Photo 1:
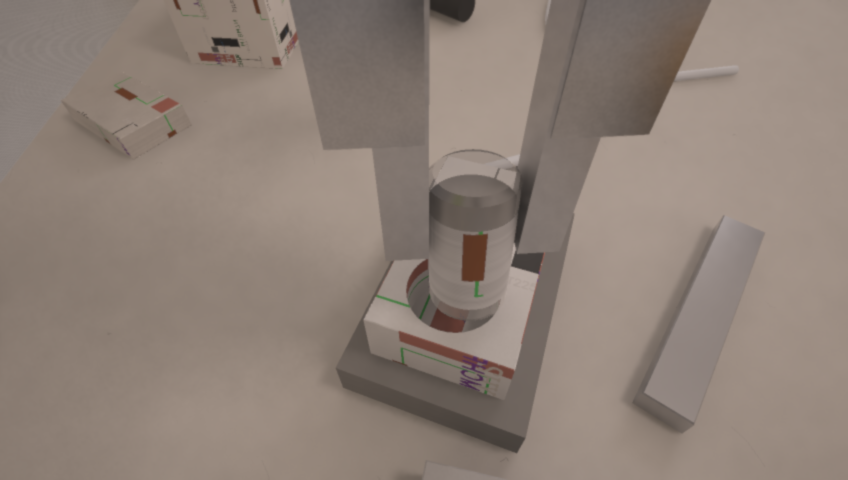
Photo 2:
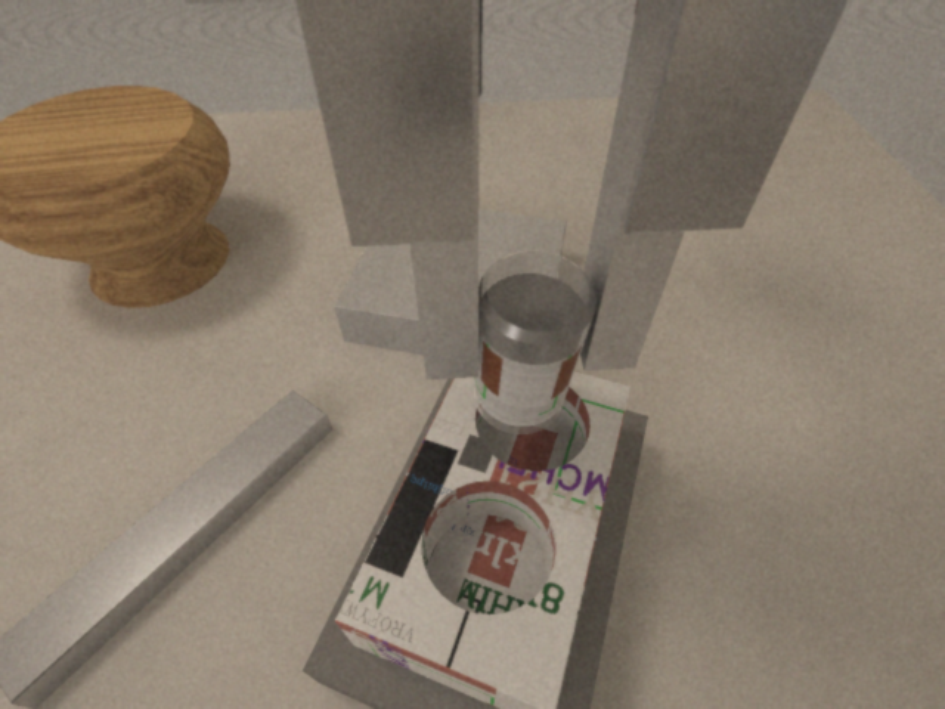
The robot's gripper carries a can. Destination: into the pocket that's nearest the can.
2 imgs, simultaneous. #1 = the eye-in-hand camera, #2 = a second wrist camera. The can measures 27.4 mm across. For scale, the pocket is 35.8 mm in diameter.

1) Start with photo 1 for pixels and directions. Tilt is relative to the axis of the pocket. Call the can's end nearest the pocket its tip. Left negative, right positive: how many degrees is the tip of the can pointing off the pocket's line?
2.4°
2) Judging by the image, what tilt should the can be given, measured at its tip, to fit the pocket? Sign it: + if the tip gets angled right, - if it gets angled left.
-2.4°
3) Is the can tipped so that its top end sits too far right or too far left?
left
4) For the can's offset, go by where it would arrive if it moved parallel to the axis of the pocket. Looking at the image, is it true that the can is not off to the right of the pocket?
No
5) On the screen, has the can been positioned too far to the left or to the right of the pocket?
It has been positioned too far to the right.
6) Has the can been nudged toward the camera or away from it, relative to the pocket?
Toward it
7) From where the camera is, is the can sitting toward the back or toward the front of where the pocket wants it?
front
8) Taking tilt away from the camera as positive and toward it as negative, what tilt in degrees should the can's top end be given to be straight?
-7.3°
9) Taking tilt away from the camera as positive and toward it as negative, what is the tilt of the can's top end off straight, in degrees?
+7.3°
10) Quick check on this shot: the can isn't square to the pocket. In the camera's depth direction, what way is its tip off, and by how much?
Toward the camera, 7.3°
